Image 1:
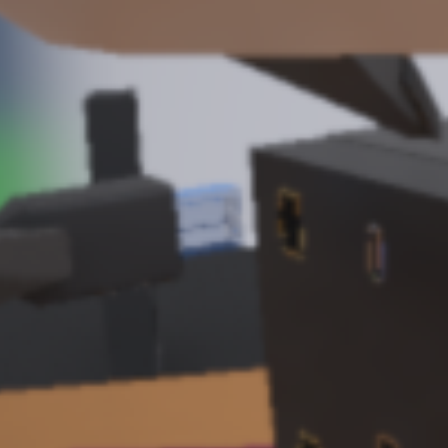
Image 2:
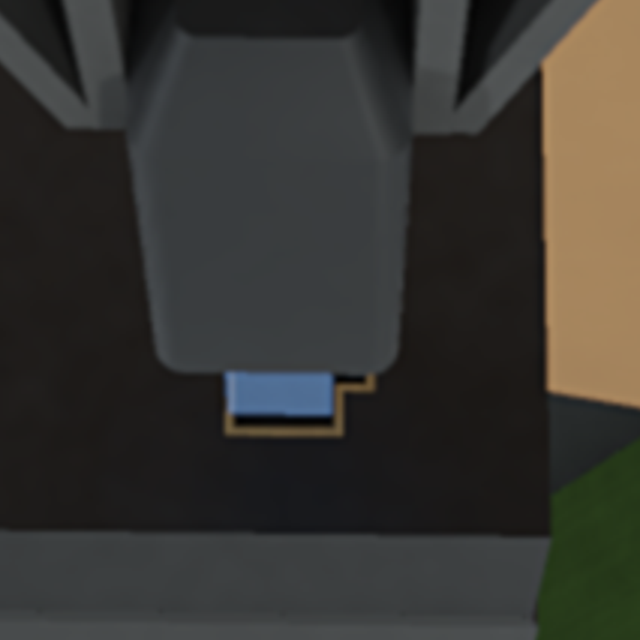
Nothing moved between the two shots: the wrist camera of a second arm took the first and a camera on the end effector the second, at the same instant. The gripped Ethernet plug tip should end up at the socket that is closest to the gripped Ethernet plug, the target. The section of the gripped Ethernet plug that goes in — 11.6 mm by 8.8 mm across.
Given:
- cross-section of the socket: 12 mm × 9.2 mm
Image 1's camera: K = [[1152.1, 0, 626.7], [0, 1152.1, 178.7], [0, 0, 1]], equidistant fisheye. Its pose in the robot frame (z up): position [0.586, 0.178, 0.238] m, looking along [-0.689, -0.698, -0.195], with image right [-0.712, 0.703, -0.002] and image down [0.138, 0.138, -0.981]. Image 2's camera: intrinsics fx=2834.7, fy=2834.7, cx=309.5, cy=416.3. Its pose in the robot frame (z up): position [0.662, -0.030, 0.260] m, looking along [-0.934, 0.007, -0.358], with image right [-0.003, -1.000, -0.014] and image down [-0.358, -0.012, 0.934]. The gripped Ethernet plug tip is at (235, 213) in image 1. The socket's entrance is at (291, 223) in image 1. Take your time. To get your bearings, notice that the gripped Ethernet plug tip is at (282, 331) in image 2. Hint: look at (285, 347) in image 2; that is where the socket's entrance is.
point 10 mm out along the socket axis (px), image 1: (248, 231)
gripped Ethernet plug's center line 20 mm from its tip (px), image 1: (142, 229)
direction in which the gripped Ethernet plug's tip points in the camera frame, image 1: [0.71, -0.14, 0.69]
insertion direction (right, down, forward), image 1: [0.71, -0.14, 0.69]
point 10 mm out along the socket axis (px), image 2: (283, 290)
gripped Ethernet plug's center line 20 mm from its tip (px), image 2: (278, 198)
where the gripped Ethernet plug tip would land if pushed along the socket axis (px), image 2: (284, 401)
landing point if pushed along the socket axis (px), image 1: (290, 204)
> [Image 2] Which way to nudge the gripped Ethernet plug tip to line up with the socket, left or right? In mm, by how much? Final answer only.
0.2 mm right
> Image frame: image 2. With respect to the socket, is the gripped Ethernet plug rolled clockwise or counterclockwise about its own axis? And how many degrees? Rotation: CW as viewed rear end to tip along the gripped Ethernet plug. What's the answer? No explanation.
0 deg
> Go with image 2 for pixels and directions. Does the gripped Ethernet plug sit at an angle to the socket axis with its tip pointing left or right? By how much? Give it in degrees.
0 deg
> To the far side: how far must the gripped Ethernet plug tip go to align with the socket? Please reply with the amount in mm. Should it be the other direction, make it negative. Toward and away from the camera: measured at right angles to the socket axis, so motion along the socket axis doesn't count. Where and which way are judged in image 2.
+4.0
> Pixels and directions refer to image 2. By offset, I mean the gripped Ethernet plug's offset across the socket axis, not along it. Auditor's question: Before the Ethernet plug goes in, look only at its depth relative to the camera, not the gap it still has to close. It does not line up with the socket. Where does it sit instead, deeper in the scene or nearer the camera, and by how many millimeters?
Nearer the camera, 4.0 mm
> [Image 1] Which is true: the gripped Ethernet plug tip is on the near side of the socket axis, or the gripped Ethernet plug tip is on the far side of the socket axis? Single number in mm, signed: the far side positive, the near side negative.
-1.0
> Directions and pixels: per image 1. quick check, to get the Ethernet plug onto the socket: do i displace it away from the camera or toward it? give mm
away from the camera, 1.0 mm
